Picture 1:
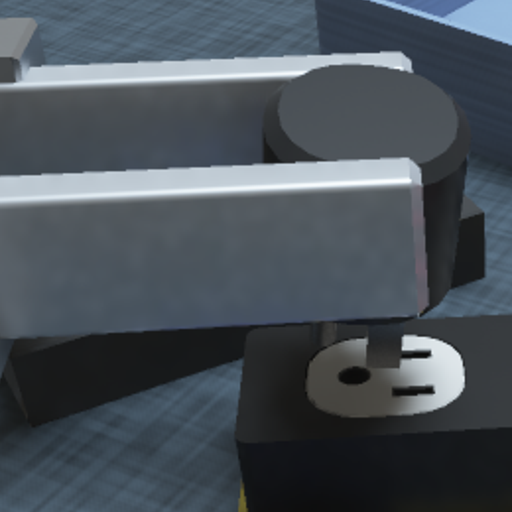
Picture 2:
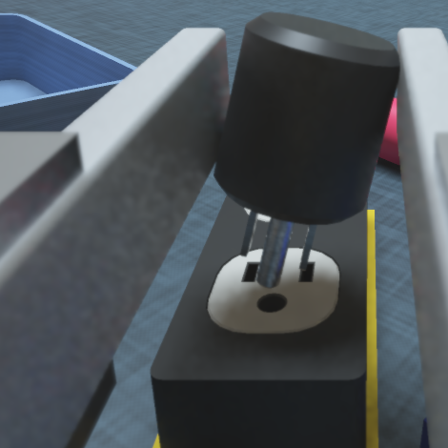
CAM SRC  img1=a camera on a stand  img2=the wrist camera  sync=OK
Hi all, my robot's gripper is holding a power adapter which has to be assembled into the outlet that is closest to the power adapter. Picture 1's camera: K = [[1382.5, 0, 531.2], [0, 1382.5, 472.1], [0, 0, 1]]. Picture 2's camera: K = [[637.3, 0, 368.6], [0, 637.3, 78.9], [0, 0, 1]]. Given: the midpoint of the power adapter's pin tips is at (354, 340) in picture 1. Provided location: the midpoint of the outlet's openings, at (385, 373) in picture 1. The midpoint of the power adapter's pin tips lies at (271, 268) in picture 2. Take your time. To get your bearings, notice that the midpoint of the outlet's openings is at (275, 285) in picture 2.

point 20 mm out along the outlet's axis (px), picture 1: (377, 281)
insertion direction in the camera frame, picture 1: [0.00, 0.80, 0.61]
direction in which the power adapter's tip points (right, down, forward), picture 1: [-0.14, 0.63, 0.77]
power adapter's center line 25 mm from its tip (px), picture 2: (298, 156)
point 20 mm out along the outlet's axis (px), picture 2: (271, 204)
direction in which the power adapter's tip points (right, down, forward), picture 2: [-0.24, 0.95, 0.18]
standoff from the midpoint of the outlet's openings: 7.9 mm
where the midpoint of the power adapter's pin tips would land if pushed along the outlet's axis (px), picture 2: (273, 300)
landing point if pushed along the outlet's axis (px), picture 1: (357, 375)
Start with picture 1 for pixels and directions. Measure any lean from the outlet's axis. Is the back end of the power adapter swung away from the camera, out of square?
No
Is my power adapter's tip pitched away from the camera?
Yes.
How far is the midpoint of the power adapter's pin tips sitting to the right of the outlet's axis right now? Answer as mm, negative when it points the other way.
-5.2
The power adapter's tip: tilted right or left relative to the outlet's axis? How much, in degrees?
7° left
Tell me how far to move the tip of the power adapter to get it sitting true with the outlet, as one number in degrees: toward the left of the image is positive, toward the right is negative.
-7°
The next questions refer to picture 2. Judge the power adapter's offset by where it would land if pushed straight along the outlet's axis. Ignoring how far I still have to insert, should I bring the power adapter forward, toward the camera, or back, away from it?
I should bring it back.
